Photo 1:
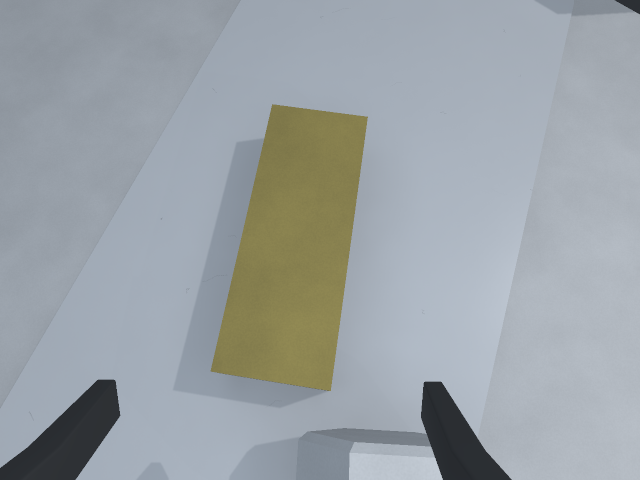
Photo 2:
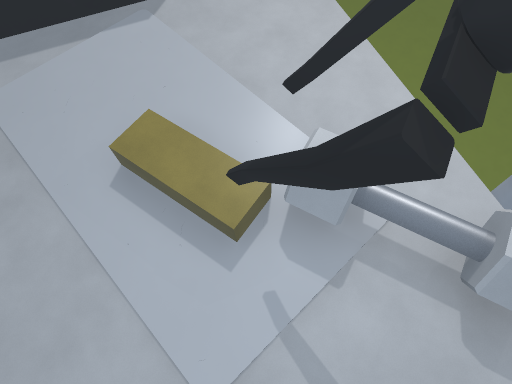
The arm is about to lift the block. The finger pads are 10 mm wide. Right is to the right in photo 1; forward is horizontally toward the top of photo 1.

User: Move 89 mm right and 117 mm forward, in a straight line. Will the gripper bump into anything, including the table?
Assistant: No

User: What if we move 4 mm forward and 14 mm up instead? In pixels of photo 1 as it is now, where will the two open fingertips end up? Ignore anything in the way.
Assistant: (88, 377) and (437, 380)

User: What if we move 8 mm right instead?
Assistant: (152, 398) and (455, 400)
